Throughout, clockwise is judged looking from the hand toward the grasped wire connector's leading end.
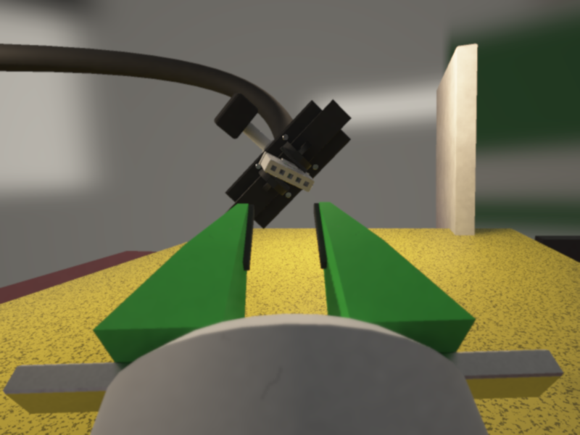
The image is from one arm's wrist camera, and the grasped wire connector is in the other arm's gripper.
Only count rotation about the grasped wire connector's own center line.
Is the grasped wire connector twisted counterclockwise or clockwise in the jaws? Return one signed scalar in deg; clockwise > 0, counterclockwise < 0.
+17
